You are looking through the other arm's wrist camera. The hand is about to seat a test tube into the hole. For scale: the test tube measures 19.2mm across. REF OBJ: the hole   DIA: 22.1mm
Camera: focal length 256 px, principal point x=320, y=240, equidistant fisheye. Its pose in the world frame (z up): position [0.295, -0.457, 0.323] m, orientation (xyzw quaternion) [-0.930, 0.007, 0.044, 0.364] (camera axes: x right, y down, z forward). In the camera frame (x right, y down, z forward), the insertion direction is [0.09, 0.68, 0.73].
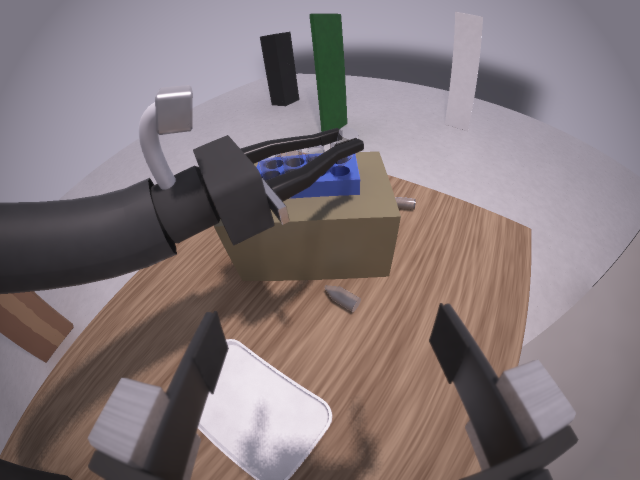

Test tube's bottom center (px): x=340, y=165
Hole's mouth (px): x=340, y=170
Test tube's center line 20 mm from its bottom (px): x=343, y=152
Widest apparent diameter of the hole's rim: 20 px
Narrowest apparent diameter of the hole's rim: 10 px
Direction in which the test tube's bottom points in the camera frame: [-0.12, 0.46, 0.88]
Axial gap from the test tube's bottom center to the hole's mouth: 6.9 mm
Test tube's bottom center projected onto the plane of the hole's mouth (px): x=340, y=171
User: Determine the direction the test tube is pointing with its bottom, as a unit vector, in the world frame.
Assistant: [-0.21, 0.25, -0.94]
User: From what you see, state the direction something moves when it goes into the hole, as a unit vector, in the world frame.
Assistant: [0.00, 0.00, -1.00]
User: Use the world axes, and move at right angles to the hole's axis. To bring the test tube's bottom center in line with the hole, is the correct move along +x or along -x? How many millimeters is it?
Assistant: 0.3 mm -x
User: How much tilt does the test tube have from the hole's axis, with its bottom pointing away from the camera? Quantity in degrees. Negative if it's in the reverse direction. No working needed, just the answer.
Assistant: 15
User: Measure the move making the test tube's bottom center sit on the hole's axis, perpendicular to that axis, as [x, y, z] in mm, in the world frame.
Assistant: [-0.3, 0.9, 0.0]
